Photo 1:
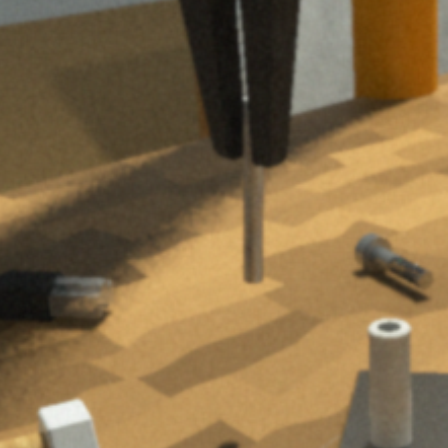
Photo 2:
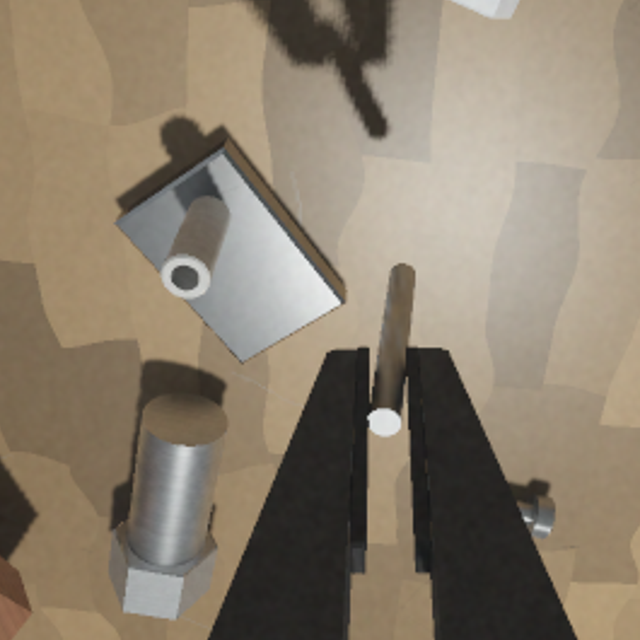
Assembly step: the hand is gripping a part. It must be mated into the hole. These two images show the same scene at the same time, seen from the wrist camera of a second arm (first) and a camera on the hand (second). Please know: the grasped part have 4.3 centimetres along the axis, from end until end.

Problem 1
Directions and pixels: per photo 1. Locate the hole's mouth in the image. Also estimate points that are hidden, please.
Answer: (389, 326)

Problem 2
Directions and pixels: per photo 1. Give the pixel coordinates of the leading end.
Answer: (253, 279)

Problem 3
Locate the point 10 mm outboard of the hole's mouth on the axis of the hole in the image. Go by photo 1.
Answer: (388, 283)

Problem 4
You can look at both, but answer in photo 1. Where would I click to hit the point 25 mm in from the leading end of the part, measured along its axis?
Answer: (253, 177)

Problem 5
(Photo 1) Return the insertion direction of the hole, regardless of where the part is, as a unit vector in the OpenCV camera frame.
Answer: [0.02, 0.93, 0.37]

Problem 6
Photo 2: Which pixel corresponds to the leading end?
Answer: (402, 275)

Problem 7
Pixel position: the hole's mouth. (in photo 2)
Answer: (185, 277)

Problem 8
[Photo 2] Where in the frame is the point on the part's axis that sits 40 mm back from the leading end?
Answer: (385, 409)

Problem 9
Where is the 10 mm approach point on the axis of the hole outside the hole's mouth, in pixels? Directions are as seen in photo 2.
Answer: (174, 305)

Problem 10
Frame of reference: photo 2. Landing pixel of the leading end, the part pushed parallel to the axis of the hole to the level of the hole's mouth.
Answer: (402, 271)

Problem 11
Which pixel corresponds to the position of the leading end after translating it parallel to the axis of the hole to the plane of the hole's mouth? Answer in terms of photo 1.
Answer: (253, 284)

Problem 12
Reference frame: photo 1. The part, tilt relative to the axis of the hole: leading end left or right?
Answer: left

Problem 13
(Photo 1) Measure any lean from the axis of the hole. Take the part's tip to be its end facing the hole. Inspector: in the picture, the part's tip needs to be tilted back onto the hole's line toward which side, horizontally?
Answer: Right

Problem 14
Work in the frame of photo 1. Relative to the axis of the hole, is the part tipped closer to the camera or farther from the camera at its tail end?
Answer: closer

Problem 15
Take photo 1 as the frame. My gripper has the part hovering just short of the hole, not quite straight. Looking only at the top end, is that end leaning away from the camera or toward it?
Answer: Toward the camera.

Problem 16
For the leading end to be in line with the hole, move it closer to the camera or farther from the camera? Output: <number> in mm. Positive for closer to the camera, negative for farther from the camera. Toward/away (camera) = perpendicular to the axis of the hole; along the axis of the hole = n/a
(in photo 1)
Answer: 26.1
